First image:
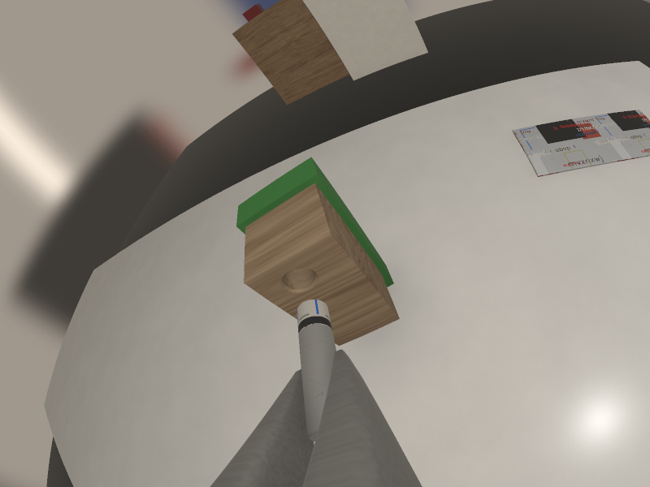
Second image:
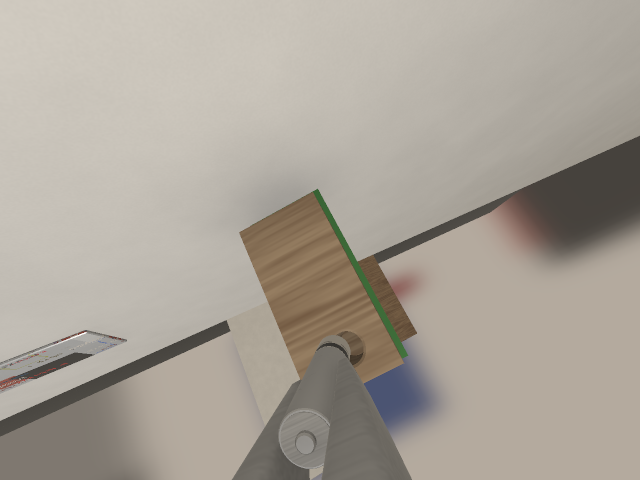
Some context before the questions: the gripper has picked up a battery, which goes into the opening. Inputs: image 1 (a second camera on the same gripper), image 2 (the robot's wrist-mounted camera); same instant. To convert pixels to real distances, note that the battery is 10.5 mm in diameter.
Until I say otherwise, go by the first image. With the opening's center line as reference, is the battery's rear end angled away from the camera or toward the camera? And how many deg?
Toward, 13°

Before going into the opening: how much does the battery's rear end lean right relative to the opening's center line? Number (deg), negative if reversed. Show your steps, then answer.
Tip at (312,310)
30 mm back along its center line: (323,388)
If it were straight, that would be at (329,395)
The difference has a component of 4.7 px left
At about 3.71 px/mm, that's 4.7 / 3.71 = 1.3 mm
Its rear end leans asin(1.3 / 30) = 2° that way, so its tip points right
Final answer: -2
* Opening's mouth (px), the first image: (299,281)
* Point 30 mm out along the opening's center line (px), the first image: (312,357)
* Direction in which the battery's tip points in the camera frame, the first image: [-0.11, -0.51, 0.85]
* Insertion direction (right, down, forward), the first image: [-0.17, -0.68, 0.71]
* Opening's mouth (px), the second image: (346,348)
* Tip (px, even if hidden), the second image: (334,351)
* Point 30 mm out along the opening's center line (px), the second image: (333,361)
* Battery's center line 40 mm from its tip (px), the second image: (310,426)
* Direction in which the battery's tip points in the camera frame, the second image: [0.16, 0.02, 0.99]
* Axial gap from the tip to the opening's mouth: 12.9 mm
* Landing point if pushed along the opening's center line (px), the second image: (339,346)
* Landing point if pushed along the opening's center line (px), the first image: (307,280)
